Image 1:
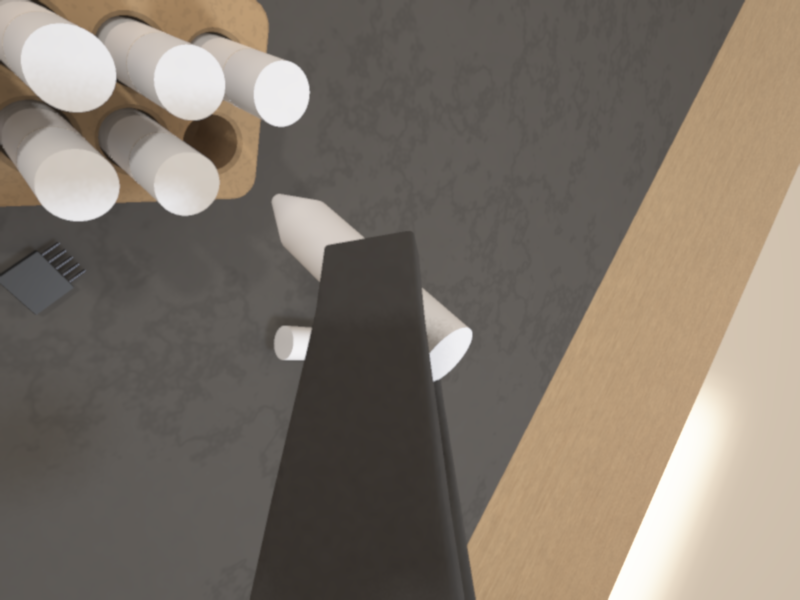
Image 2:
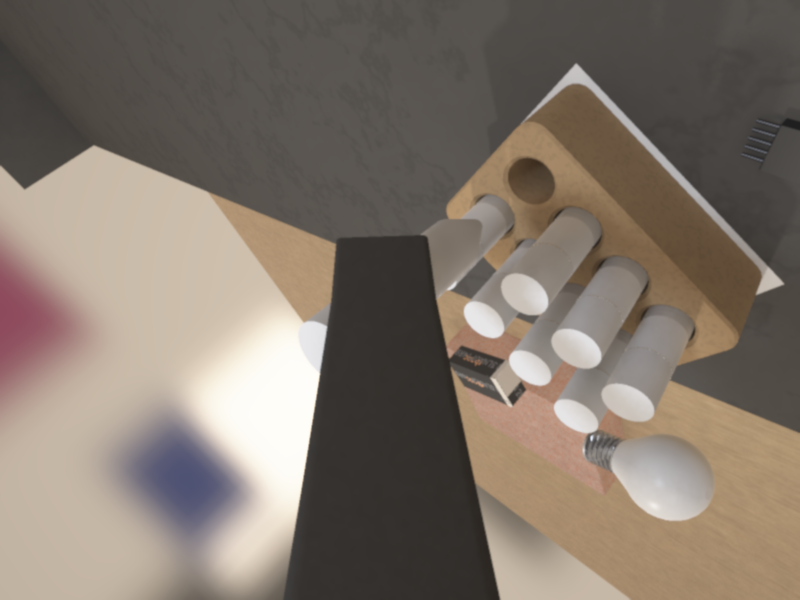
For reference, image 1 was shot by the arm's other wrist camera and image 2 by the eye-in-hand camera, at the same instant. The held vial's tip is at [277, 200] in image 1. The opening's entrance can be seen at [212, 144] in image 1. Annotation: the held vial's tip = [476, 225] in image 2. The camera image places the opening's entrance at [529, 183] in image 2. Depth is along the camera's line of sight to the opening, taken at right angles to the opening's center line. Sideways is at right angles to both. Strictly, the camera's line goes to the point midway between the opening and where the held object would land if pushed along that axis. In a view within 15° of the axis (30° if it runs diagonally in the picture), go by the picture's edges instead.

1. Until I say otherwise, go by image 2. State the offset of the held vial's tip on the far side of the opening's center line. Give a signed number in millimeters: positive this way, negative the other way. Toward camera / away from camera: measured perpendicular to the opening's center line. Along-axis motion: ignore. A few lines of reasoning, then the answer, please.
Image 2: tip at [476, 225], opening at [529, 183]
Image 1: tip at [277, 200], opening at [212, 144]
Let g be the gap along the axis, d the offset away from image 2's camera, and s the offset downward in image 2
s ≈ -2.7 mm
In image 2 it looks 21.9 mm out along the axis: 0.62 g + 0.78 d + 0.01 s = 21.9
In image 1 it looks 24.9 mm out along the axis: 0.47 g - 0.46 d - 0.75 s = 24.9
Solving: g = 42.8 mm, d = -5.9 mm
Answer: -5.9
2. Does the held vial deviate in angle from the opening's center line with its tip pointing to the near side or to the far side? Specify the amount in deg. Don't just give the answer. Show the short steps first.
Tip at [476, 225]
20 mm back along its center line: [447, 249]
If it were straight, that would be at [444, 256]
The difference has a component of 6.3 px to the near side
At about 2.02 px/mm, that's 6.3 / 2.02 = 3.1 mm
Its tail end leans asin(3.1 / 20) = 9° that way, so its tip points to the far side
Answer: 9° to the far side
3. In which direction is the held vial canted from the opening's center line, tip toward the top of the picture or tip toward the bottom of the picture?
down
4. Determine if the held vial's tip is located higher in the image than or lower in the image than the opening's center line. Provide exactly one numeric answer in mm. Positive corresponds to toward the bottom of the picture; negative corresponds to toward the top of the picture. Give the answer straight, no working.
-2.7
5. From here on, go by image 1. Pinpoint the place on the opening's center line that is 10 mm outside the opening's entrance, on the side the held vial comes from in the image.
[225, 152]
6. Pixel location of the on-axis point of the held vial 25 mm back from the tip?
[321, 241]
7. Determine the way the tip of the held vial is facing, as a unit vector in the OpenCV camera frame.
[-0.64, -0.59, 0.49]
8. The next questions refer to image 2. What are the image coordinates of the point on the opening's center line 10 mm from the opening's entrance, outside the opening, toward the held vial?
[517, 195]
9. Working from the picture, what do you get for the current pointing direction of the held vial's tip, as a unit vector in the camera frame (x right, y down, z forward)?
[0.56, -0.49, 0.67]
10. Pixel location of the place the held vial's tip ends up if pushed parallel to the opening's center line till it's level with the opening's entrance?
[533, 169]
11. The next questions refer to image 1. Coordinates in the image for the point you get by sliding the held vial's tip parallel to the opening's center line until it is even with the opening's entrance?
[219, 160]
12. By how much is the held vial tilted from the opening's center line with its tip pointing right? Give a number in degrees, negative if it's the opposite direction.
0
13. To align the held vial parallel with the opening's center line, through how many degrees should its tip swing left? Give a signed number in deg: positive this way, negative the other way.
0
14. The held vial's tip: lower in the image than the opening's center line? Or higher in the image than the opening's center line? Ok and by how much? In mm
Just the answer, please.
6.5 mm lower
